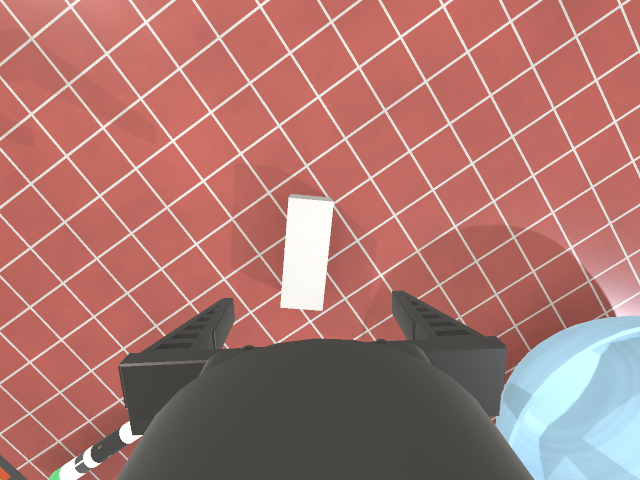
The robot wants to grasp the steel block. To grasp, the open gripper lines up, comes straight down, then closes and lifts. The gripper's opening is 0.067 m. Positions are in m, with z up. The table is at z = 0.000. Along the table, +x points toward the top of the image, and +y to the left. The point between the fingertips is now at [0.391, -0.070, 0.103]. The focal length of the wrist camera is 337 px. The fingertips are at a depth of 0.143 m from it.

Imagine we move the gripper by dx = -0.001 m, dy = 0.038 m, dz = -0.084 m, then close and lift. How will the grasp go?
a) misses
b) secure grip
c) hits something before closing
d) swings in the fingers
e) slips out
c

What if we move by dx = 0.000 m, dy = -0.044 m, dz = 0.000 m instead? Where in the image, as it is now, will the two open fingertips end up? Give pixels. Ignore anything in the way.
[338, 307] and [492, 300]

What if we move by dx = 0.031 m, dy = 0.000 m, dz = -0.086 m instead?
[259, 210] and [362, 206]
